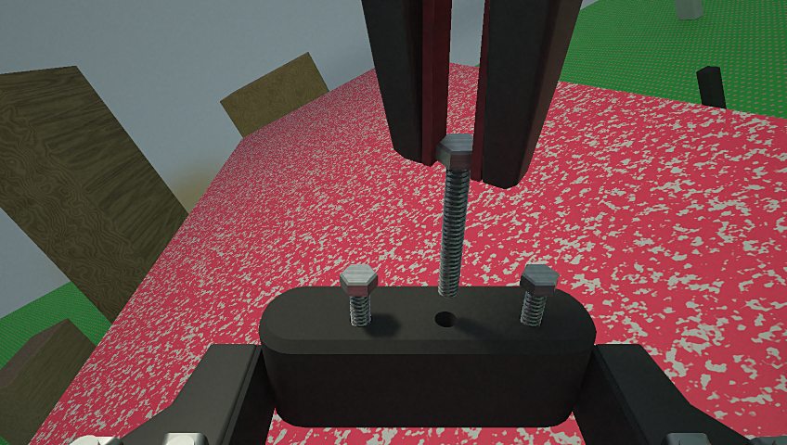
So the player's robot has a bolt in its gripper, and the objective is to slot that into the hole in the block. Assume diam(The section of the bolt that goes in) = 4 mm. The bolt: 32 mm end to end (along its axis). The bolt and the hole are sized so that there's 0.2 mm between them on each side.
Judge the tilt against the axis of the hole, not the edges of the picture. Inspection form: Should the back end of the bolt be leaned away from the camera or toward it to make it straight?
The back end should be leaned 6° away from the camera.
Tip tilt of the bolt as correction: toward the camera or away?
As correction, the tip should be tilted 6° toward the camera.
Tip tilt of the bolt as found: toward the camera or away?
As found, the tip is tilted 6° away from the camera.
